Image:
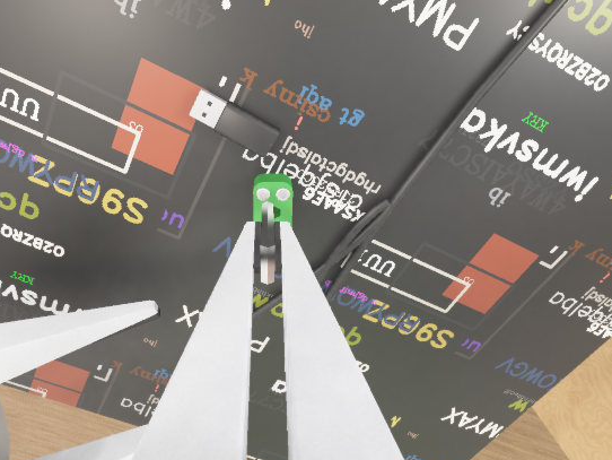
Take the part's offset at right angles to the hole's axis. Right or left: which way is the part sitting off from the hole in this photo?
left
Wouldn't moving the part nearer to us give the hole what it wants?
No
